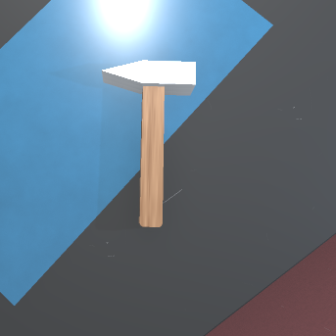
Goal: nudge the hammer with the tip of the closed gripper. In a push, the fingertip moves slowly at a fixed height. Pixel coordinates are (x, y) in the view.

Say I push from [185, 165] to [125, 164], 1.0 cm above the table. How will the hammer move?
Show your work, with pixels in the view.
In the view, it goes mostly left.
The center of mass is at [156, 85].
The push's line passes below the center of mass.
Pushing left, below the center of mass, turns it clockwise.
Answer: It slides, and turns clockwise by about 25° (seen from above).
